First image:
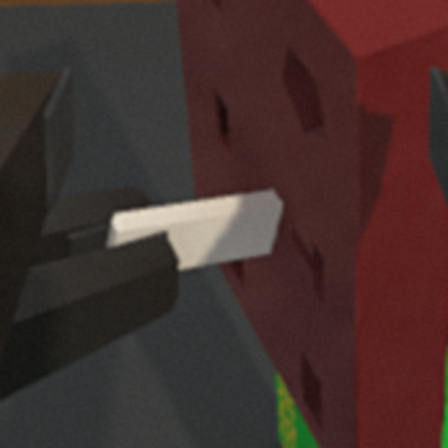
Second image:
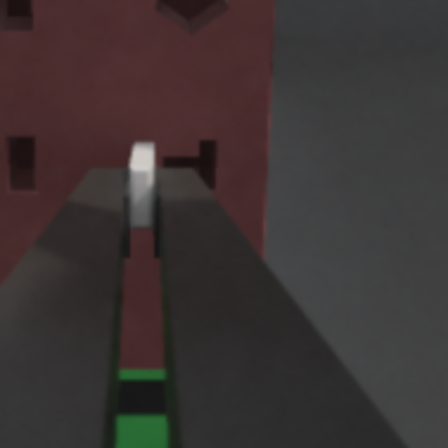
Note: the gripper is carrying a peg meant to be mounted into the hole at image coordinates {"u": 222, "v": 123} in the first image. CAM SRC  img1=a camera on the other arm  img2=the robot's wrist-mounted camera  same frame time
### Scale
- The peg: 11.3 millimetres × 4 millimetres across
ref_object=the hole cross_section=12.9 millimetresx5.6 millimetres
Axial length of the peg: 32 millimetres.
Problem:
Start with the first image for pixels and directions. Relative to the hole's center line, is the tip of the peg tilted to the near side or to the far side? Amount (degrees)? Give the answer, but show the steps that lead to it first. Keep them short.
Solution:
If it were straight, the peg would be seen about 75° from end-on
It's seen about 63° from end-on
Its rear end leans 75 - 63 = 12° to the near side, so its tip points to the far side
Answer: Far side, 12 degrees
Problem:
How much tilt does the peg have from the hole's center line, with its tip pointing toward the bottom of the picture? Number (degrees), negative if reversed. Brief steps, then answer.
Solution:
Tip at (275, 221)
10 mm back along its center line: (225, 229)
If it were straight, that would be at (224, 241)
The difference has a component of 11.3 px toward the top of the picture
At about 5.84 px/mm, that's 11.3 / 5.84 = 1.9 mm
Its rear end leans asin(1.9 / 10) = 11° that way, so its tip points toward the bottom of the picture
Answer: 11
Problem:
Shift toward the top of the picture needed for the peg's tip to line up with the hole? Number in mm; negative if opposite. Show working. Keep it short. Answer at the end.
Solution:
Tip at (275, 221), hole at (222, 123)
Gap along the axis ≈ 1.5 mm
Pushed straight in, it lands at (282, 218)
Its miss has a component of 110.2 px toward the bottom of the picture
Scale that way ≈ 5.39 px/mm
Offset = 110.2 / 5.39 = 20.4 mm
Answer: 20.4
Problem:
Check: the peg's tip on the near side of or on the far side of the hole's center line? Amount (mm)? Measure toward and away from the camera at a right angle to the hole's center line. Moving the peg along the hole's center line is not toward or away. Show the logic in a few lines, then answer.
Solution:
The first image: tip at (275, 221), hole at (222, 123)
The second image: tip at (144, 168), hole at (21, 165)
Let g be the gap along the axis, d the offset away from the first image's camera, and s the offset downward in the first image
s ≈ 20.4 mm
In the first image it looks -3.3 mm out along the axis: 0.97 g + 0.25 d - 0.01 s = -3.3
In the second image it looks -7.7 mm out along the axis: 0.44 g + 0.84 d + 0.33 s = -7.7
Solving: g = 1.4 mm, d = -17.9 mm
Answer: Near side, 17.9 mm
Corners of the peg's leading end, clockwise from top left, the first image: (278, 195), (283, 205), (272, 246), (266, 236)
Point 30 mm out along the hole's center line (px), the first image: (79, 174)
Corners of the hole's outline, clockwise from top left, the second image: (7, 138), (32, 138), (34, 191), (9, 191)
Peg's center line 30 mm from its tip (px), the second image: (141, 196)
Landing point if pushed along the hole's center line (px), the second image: (144, 166)
